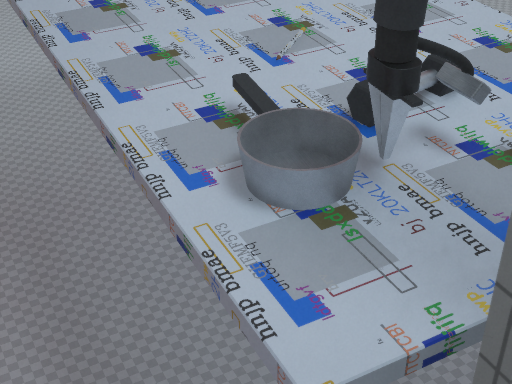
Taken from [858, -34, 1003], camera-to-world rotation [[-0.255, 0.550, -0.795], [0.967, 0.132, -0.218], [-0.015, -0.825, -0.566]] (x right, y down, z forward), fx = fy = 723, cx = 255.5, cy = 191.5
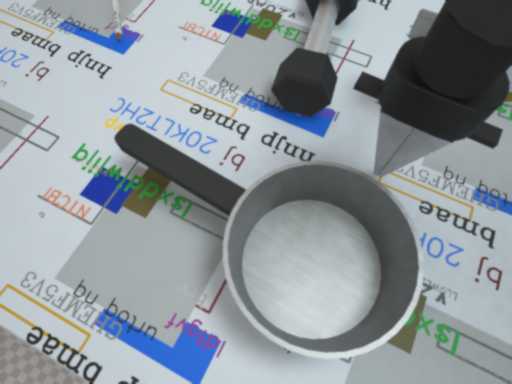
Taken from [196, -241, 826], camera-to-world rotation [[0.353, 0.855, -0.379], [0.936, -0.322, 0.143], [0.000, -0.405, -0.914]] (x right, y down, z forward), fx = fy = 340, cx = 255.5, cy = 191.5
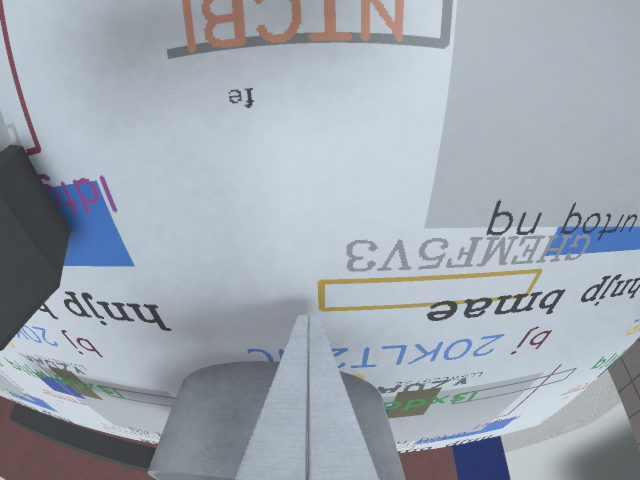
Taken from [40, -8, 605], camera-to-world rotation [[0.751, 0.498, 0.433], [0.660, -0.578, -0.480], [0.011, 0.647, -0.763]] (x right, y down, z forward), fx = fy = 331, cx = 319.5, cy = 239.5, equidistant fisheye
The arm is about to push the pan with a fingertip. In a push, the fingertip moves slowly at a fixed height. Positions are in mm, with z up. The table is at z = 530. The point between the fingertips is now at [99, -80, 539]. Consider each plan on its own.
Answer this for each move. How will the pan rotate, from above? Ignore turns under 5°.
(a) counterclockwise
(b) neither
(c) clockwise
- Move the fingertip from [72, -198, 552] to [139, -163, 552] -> c
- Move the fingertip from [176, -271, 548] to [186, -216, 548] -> a
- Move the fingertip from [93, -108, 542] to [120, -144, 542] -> b
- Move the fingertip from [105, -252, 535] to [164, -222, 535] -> a
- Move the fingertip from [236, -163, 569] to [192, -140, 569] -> a
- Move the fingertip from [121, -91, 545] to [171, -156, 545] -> c
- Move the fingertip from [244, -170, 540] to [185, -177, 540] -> b
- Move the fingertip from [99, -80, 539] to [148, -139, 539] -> c
